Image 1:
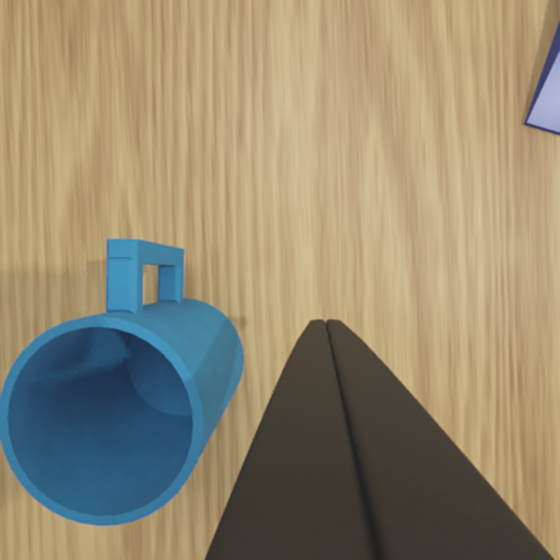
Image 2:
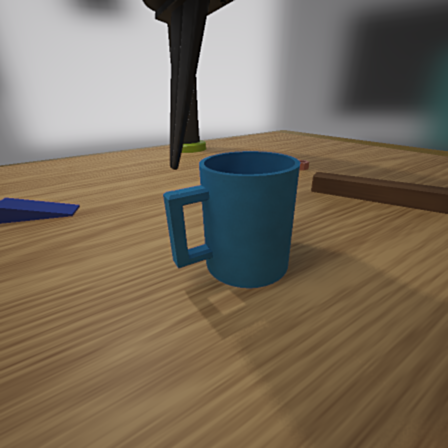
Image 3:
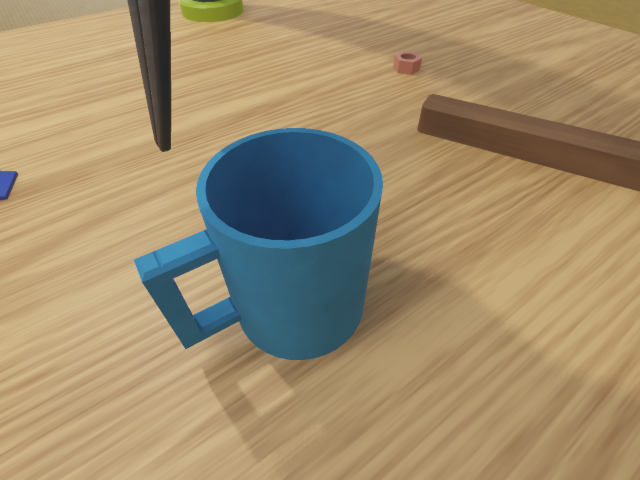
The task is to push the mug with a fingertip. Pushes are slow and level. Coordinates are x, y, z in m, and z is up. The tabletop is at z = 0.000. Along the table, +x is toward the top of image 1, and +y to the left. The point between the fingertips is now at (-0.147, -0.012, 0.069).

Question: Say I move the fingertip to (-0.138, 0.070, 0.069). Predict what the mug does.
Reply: It slides, and turns counterclockwise by about 15° (seen from above).

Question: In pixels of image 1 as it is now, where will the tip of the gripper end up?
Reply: (113, 299)

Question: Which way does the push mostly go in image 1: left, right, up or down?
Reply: left
